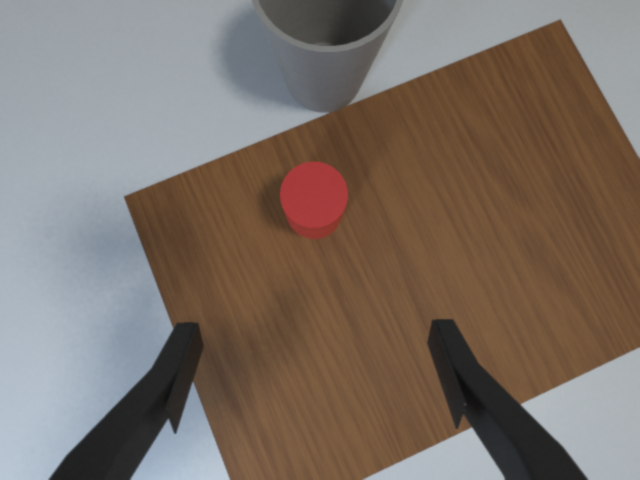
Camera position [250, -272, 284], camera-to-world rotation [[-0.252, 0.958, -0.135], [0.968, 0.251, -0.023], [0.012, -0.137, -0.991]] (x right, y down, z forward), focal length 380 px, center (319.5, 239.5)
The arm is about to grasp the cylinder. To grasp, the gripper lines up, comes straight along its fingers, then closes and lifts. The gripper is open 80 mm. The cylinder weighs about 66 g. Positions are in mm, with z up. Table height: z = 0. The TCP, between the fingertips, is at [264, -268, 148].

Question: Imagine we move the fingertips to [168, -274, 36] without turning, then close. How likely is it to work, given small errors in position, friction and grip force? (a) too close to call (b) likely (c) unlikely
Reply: a

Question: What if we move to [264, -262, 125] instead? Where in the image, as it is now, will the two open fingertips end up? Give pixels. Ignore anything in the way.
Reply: [233, 332] and [428, 329]

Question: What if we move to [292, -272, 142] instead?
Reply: [172, 408] and [398, 404]
